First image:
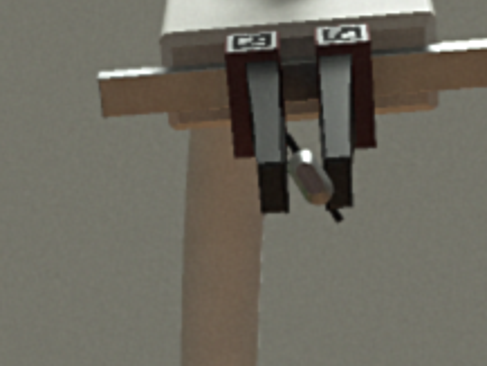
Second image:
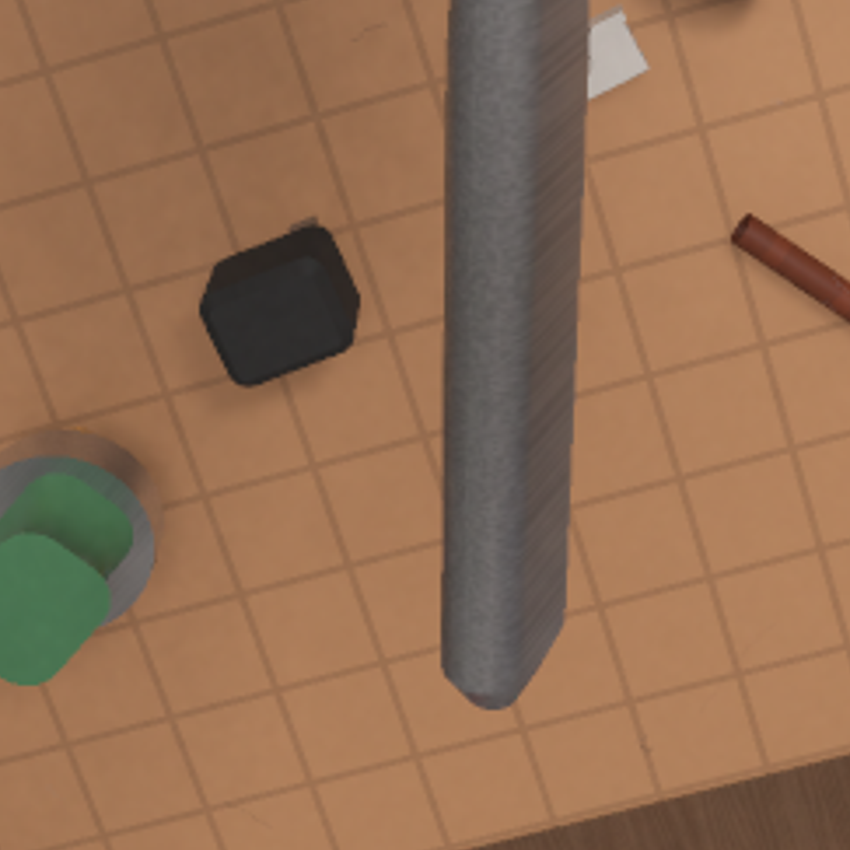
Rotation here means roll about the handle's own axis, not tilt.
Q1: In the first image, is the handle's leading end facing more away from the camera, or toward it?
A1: toward
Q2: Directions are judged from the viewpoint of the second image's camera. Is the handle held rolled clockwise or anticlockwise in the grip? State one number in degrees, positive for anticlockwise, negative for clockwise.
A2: -28
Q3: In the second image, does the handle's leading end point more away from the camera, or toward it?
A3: away
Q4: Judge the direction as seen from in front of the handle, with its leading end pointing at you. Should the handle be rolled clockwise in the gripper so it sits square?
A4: yes
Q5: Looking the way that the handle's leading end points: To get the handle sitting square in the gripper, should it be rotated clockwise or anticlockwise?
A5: anticlockwise
